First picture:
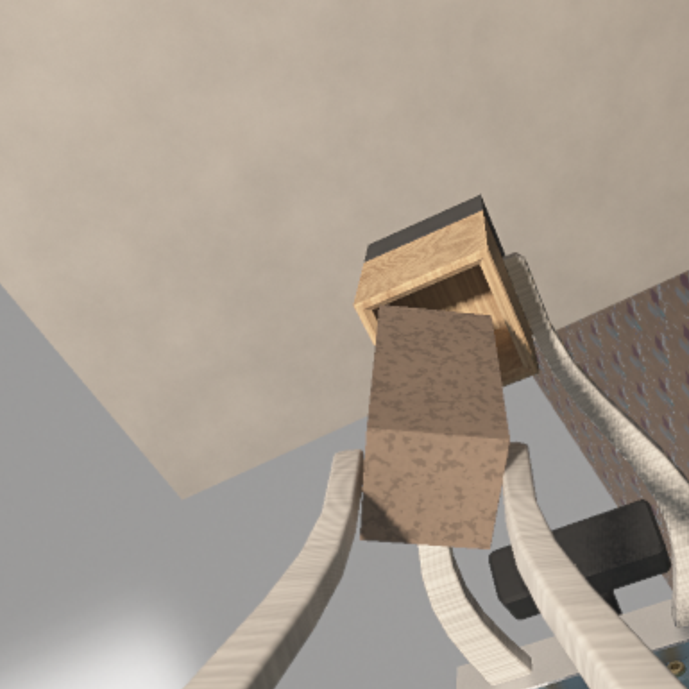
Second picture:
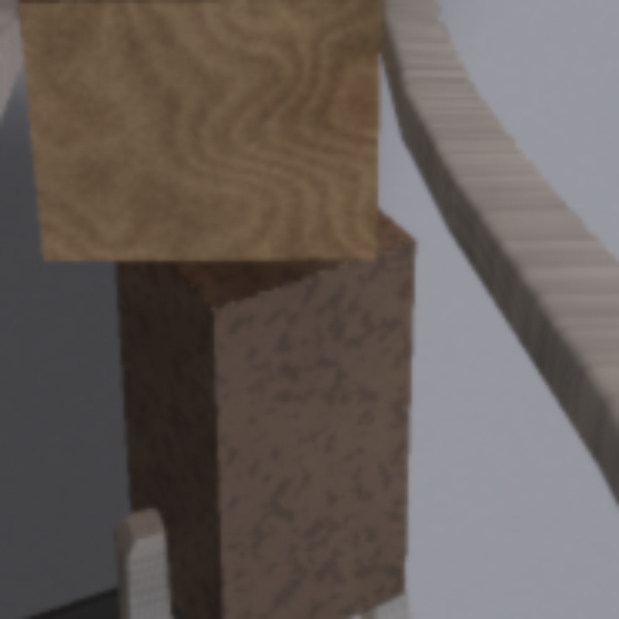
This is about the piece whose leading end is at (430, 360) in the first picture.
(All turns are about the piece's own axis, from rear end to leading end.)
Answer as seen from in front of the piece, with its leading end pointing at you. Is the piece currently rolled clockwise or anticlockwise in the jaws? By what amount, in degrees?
10° anticlockwise
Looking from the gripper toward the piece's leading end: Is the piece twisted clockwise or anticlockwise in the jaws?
clockwise
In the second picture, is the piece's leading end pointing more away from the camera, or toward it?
toward
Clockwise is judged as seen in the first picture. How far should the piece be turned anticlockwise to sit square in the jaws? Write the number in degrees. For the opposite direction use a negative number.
10
